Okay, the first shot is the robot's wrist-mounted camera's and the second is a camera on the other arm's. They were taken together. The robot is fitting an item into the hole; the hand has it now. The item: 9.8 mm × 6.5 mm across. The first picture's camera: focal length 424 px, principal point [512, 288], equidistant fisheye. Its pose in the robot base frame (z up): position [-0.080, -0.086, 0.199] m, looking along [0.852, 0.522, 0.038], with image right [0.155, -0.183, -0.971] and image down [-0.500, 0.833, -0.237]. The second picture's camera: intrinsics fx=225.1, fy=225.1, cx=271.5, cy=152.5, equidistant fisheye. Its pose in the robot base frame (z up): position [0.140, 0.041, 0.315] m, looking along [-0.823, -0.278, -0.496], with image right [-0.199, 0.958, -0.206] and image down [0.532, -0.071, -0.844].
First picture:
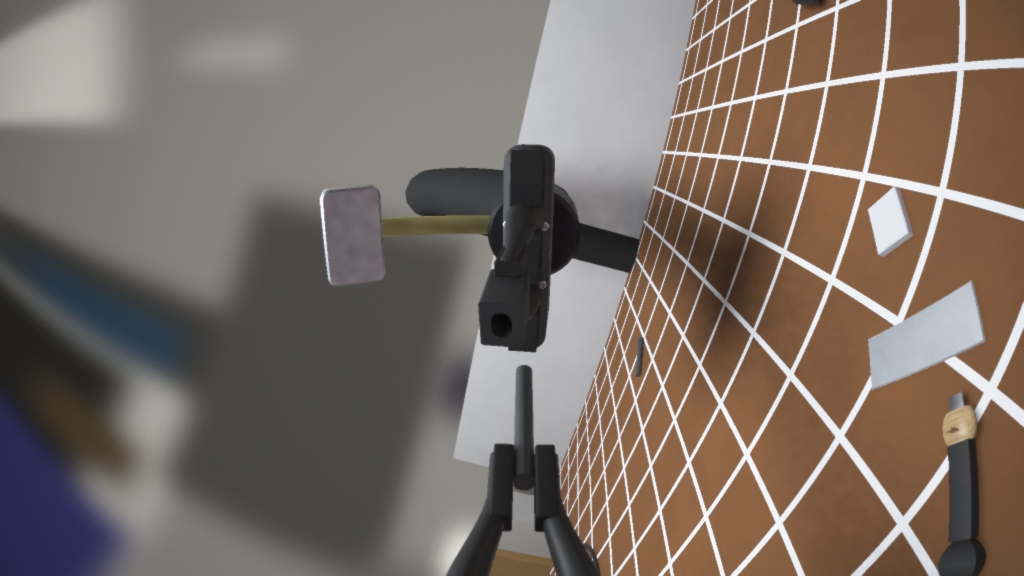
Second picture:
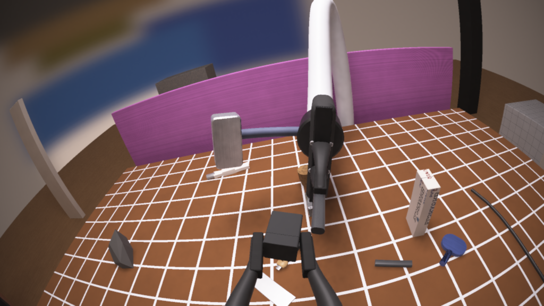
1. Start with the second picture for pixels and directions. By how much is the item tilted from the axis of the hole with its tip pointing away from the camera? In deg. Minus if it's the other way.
-6
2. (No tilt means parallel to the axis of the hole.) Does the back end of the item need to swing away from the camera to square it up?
No
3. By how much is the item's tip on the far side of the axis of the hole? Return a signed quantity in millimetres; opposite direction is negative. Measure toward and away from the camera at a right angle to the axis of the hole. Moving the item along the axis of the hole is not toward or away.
+8.6
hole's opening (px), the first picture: [501, 325]
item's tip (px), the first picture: [524, 374]
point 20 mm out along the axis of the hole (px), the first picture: [492, 360]
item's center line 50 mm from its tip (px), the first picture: [523, 480]
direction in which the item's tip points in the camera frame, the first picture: [0.02, -0.50, 0.86]
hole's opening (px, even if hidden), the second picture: [286, 221]
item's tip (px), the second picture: [317, 230]
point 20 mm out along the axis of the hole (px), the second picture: [291, 200]
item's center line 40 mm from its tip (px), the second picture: [319, 197]
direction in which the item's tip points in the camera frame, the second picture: [-0.20, 0.42, -0.89]
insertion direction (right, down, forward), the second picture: [-0.21, 0.51, -0.84]
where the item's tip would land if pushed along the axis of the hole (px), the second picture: [317, 233]
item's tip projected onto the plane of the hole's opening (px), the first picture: [524, 370]
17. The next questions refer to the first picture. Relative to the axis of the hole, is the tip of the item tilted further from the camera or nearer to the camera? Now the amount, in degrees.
further, 1°
